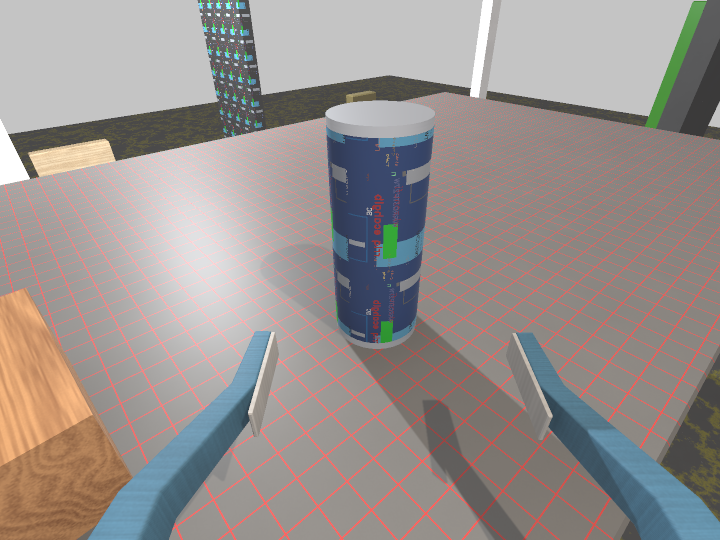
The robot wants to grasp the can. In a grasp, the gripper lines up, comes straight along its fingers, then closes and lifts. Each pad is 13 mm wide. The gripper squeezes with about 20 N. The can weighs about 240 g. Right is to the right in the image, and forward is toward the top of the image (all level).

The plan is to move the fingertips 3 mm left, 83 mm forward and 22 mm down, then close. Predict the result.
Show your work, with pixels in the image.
Open fingertips: (300, 270) and (453, 271)
Their height above the table: 45 mm
Way in: clear.
The fingers overlap it by 20 mm from their tips.
Width at the pads: 50 mm
Once gripped, the pads press on it about 15° from head-on.
Weight: about 240 g
Center of mass: (377, 233)
The pads can hold that.
Answer: It's held firmly, and lifts cleanly.

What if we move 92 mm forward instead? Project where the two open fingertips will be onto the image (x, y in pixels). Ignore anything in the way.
(304, 231) and (459, 231)

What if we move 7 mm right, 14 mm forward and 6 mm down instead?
(301, 329) and (512, 330)

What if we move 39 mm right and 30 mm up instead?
(378, 281) and (638, 282)

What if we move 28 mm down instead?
(285, 389) and (495, 391)
